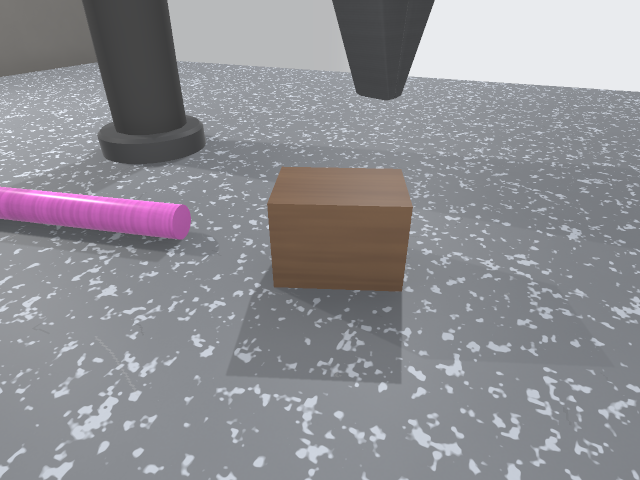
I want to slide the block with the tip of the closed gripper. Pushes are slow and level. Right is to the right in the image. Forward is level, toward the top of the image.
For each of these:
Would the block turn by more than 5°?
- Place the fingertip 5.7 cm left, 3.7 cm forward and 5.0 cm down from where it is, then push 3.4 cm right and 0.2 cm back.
No
